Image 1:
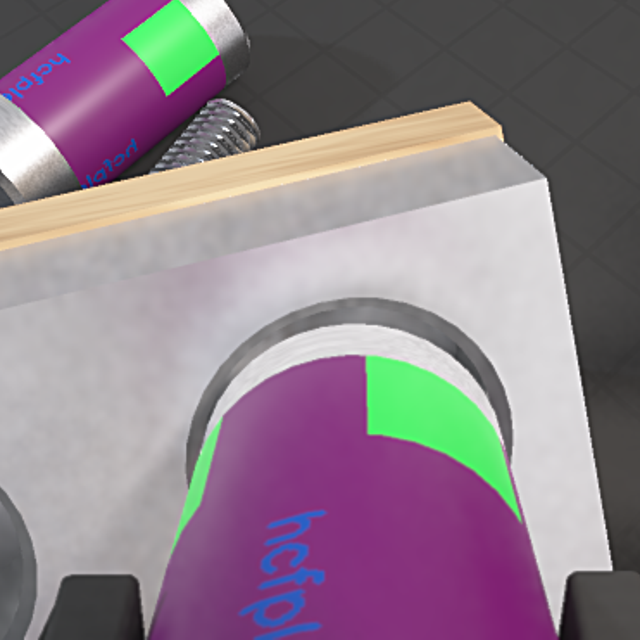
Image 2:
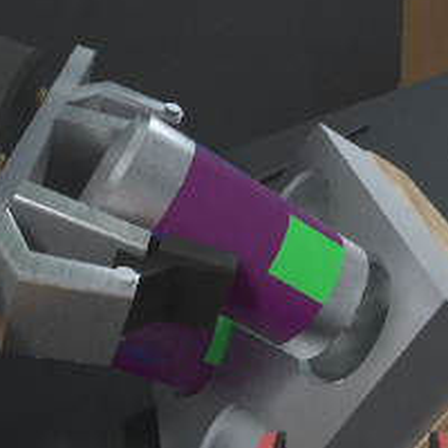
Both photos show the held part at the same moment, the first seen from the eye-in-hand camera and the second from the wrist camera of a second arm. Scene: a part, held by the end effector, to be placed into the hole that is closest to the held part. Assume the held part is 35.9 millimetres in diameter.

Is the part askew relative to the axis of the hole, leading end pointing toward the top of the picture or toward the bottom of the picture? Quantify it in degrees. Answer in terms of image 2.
Down, 4°
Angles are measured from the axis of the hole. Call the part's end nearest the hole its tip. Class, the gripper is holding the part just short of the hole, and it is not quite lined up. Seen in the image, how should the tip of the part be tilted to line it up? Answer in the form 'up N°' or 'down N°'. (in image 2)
up 4°
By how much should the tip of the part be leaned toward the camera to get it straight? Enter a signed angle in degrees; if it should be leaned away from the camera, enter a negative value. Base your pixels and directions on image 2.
-6°
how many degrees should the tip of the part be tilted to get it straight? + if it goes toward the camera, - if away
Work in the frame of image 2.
-6°
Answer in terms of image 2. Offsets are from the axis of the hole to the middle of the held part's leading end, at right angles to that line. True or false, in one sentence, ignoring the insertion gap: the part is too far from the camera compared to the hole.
False, it is not too far from the camera.
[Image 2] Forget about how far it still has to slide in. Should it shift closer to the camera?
No
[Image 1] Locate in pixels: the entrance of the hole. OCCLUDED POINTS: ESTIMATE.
(353, 454)
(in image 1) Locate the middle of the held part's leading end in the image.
(353, 458)
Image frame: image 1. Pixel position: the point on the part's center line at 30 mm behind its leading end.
(353, 618)
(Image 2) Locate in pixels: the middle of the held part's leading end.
(332, 304)
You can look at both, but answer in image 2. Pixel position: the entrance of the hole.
(341, 317)
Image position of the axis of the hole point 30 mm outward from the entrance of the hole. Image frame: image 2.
(256, 277)
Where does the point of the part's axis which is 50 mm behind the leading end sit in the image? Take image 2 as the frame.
(182, 215)
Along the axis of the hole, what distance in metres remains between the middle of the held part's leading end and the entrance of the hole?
0.005 m
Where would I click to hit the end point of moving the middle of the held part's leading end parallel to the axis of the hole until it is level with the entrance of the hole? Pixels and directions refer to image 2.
(346, 310)
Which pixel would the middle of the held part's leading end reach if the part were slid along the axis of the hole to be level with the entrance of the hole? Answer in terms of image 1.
(348, 438)
